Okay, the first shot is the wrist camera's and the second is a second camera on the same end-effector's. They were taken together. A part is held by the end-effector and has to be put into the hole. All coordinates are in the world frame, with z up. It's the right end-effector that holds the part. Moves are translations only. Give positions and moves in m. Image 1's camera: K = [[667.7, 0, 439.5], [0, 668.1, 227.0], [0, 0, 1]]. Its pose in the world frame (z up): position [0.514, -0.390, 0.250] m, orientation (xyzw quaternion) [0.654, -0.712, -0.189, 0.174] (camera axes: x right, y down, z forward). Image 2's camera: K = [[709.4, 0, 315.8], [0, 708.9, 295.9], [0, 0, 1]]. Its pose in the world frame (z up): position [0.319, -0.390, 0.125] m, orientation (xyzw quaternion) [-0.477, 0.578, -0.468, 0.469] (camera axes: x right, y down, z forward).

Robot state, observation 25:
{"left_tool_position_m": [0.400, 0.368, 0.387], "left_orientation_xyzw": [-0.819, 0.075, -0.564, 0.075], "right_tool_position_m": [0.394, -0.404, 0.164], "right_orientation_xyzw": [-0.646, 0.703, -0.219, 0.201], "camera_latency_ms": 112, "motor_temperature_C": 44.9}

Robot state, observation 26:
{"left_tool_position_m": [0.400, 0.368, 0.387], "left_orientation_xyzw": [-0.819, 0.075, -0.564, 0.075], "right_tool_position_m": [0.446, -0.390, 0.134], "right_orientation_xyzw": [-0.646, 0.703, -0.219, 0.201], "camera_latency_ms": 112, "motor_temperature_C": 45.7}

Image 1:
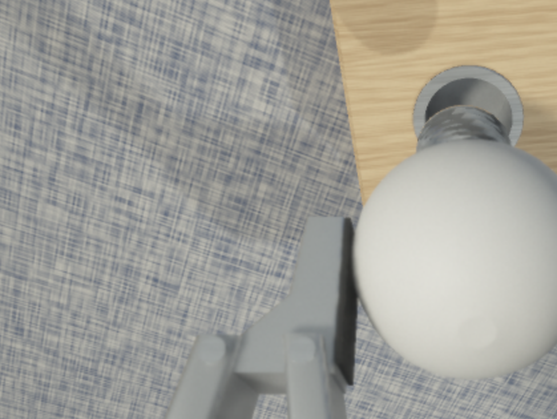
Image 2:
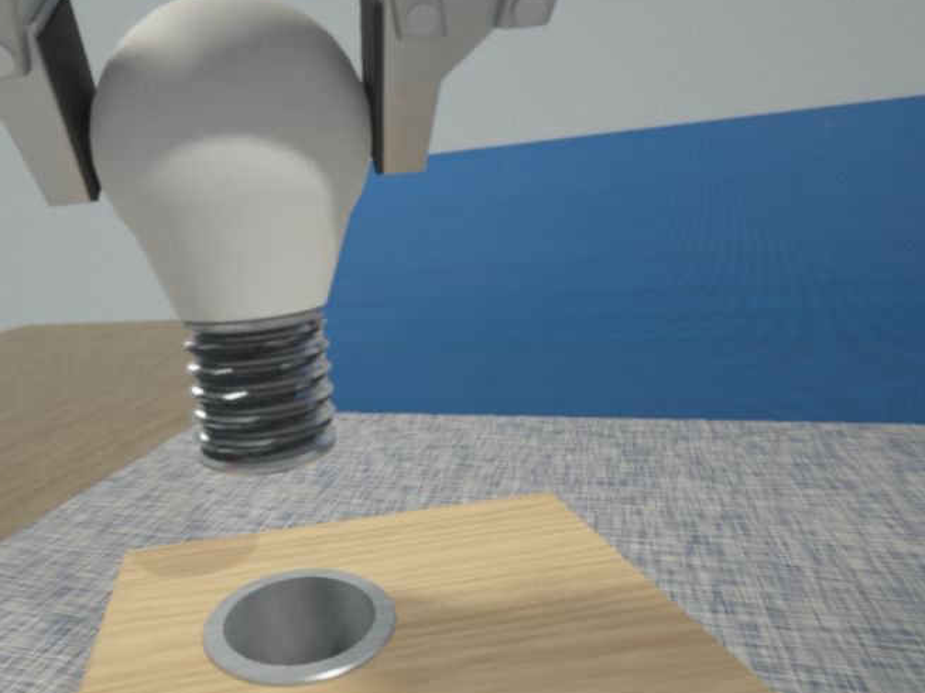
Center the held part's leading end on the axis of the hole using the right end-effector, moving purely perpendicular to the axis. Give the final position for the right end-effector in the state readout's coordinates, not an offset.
[0.442, -0.392, 0.134]

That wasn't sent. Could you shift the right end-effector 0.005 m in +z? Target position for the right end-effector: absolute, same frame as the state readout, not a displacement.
[0.446, -0.390, 0.139]

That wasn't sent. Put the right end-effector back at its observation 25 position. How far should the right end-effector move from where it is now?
[-0.052, -0.014, 0.030]
